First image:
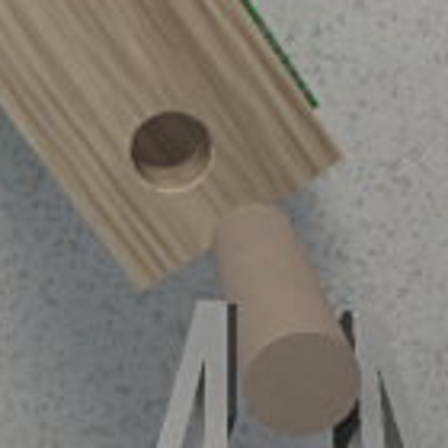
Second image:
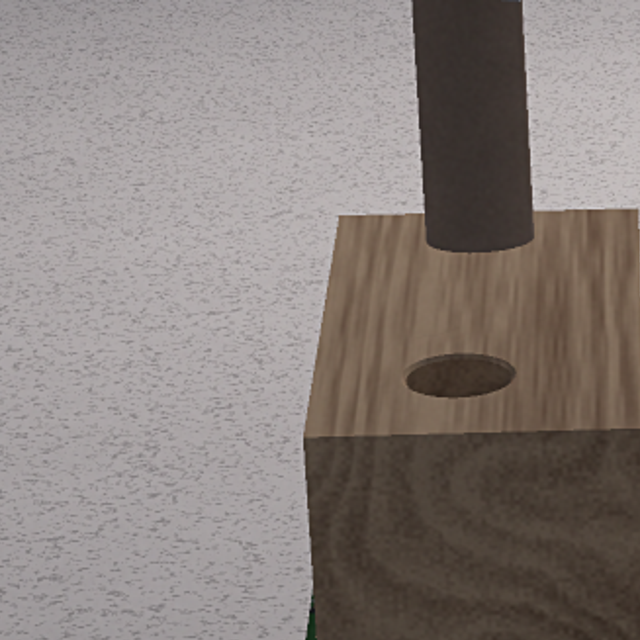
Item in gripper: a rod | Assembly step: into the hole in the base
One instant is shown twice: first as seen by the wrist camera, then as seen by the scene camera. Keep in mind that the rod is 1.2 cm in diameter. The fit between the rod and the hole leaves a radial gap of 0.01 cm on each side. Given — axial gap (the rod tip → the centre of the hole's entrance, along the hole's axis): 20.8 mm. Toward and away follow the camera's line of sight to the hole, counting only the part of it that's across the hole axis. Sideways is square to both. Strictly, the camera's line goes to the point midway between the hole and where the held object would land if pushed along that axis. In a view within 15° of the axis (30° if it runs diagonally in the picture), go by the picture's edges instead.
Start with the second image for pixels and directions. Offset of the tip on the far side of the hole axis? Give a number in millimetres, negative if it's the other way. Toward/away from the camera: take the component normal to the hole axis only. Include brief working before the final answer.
The second image: tip at [480, 238], hole at [458, 375]
The first image: tip at [254, 244], hole at [171, 152]
Let g be the gap along the axis, d the offset away from the second image's camera, and s the offset to the right in the second image
s ≈ 3.2 mm
In the second image it looks 15.0 mm out along the axis: 0.92 g + 0.39 d = 15.0
In the first image it looks 15.8 mm out along the axis: 0.34 g - 0.89 d - 0.29 s = 15.8
Solving: g = 20.9 mm, d = -10.8 mm
=> -10.8

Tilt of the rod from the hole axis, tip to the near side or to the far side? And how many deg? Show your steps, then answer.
If it were straight, the rod would be seen about 69° from end-on
It's seen about 75° from end-on
Its back end leans 75 - 69 = 6° to the far side, so its tip points to the near side
=> 6° to the near side

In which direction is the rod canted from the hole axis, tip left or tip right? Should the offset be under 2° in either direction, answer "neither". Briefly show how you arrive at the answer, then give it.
Tip at [480, 238]
20 mm back along its center line: [470, 60]
If it were straight, that would be at [472, 65]
The difference has a component of 1.6 px left
At about 9.23 px/mm, that's 1.6 / 9.23 = 0.2 mm
Its back end leans asin(0.2 / 20) = 1° that way, so its tip points right
=> neither
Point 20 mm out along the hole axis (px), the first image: [188, 199]
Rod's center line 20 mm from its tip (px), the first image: [271, 296]
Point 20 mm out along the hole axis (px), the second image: [450, 211]
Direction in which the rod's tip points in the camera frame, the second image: [0.03, 0.94, 0.34]
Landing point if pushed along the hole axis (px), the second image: [488, 411]
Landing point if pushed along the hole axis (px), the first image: [230, 192]

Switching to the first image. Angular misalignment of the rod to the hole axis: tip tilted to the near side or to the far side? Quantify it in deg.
6° to the far side

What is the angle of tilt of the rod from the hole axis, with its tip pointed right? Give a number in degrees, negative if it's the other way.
2
